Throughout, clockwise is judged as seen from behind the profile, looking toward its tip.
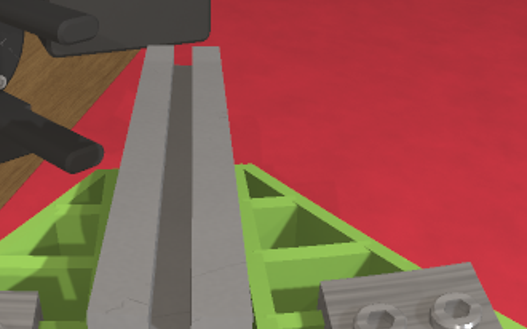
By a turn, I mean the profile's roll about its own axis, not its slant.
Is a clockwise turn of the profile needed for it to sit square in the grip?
no
